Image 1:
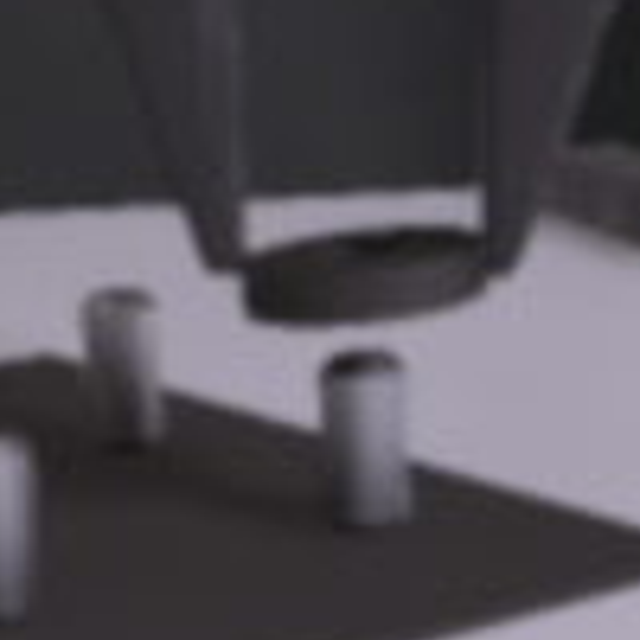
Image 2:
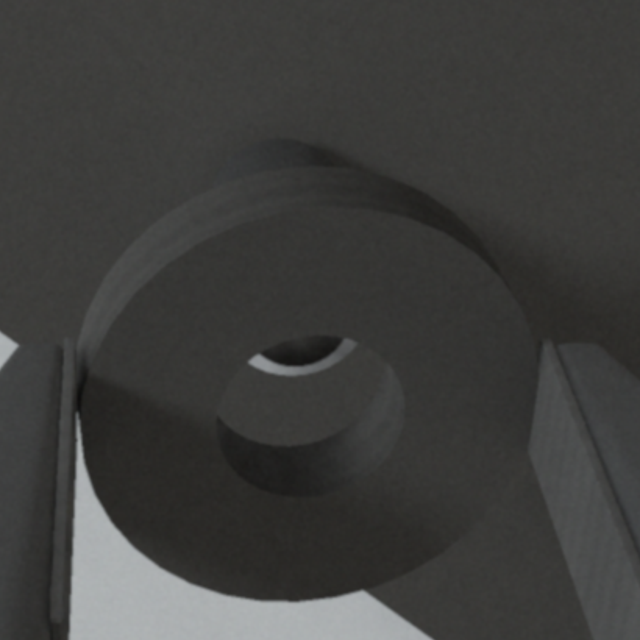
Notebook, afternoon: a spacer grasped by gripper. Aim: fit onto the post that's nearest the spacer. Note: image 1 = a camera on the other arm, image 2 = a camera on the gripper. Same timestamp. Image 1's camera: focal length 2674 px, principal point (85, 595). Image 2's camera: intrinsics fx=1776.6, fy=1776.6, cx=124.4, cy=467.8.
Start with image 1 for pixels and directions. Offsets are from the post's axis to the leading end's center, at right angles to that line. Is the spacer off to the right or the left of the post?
It's off to the right.
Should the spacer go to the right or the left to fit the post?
It should go to the left.
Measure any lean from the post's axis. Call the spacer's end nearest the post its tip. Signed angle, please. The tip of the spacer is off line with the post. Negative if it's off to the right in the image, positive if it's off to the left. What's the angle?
-4.6°
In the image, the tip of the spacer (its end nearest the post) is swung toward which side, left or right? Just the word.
right
